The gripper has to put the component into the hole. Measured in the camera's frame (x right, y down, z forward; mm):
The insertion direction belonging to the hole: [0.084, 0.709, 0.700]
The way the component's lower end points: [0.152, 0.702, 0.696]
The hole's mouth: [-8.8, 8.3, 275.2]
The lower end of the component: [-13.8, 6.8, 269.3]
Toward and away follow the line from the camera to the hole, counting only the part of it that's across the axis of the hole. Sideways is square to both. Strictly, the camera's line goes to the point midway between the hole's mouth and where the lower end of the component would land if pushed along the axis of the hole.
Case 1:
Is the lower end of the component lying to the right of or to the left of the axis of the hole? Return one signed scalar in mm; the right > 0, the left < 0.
-5
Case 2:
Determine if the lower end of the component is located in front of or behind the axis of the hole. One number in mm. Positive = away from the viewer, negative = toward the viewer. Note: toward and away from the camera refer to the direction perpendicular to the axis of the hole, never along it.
-2
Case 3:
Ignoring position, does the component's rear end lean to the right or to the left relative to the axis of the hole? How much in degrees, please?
3.9 degrees left
